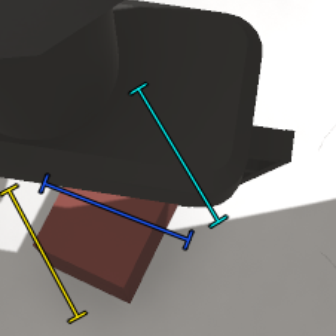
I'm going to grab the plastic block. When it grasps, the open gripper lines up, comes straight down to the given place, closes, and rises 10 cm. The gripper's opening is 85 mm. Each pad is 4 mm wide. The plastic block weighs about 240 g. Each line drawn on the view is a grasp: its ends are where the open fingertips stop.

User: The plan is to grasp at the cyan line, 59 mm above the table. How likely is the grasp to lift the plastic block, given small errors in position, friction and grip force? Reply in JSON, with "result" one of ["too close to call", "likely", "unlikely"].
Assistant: {"result": "unlikely"}
